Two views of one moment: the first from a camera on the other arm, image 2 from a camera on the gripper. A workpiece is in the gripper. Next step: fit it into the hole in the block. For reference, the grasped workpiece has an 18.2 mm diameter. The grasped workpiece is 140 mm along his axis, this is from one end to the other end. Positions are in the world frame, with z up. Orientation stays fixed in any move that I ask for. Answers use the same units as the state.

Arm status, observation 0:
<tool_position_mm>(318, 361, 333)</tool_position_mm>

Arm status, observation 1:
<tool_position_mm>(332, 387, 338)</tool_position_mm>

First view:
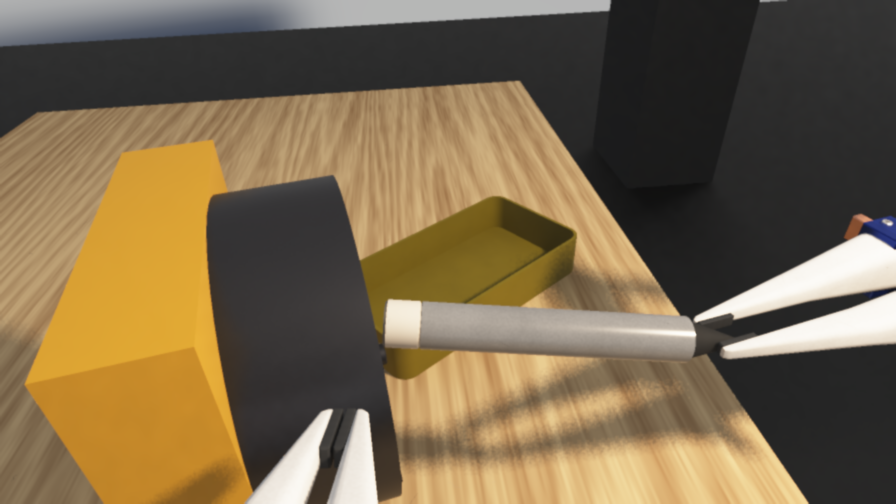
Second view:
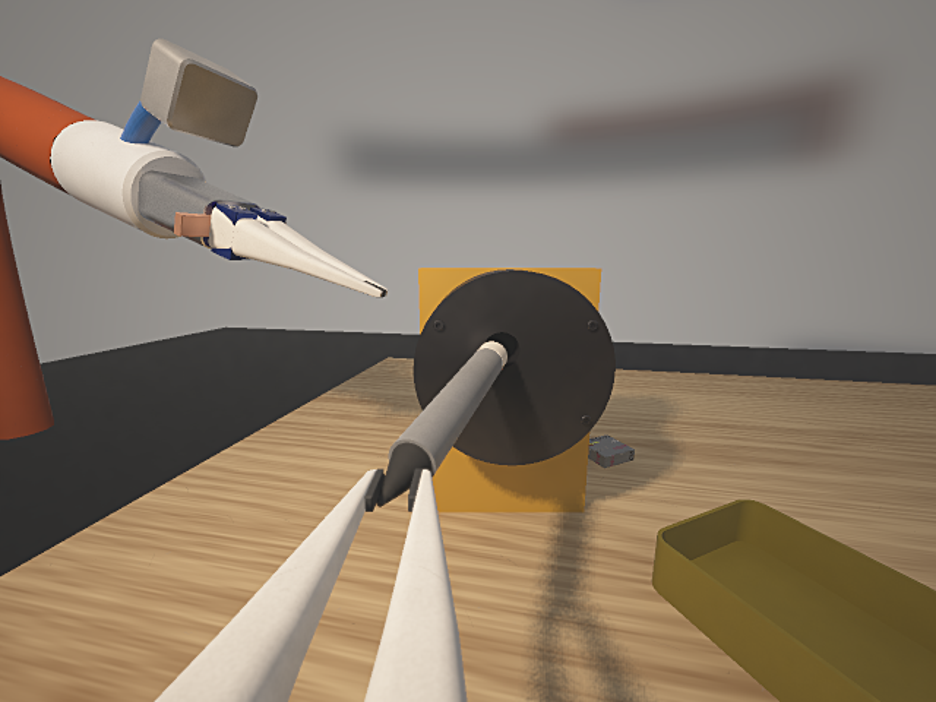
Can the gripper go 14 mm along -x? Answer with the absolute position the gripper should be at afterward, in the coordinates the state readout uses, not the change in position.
(318, 387, 338)
